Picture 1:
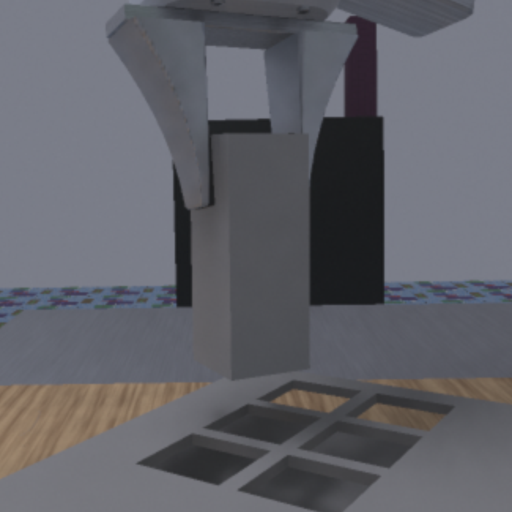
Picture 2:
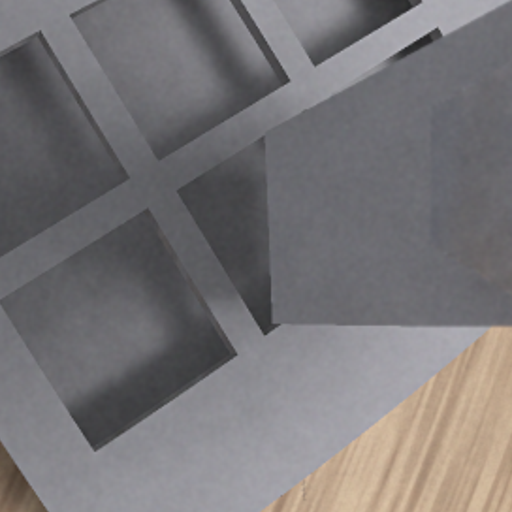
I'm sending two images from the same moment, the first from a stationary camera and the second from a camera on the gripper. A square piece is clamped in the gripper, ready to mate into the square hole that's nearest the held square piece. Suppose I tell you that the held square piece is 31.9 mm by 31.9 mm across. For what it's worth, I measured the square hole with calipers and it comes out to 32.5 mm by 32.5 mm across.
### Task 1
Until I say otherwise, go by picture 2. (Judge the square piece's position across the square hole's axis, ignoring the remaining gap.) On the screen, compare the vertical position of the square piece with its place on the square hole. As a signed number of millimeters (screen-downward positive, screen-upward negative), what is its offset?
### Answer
+3.9 mm
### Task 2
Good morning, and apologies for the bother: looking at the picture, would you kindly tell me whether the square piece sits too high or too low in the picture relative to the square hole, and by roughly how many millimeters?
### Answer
Too low, by 3.9 mm
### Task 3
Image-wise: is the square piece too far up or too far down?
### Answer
Too far down
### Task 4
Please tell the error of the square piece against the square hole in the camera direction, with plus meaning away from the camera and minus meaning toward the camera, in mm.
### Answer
+2.5 mm
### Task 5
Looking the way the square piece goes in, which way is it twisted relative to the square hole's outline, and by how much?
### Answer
Clockwise, 31°
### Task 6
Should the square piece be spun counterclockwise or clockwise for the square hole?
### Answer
Counterclockwise
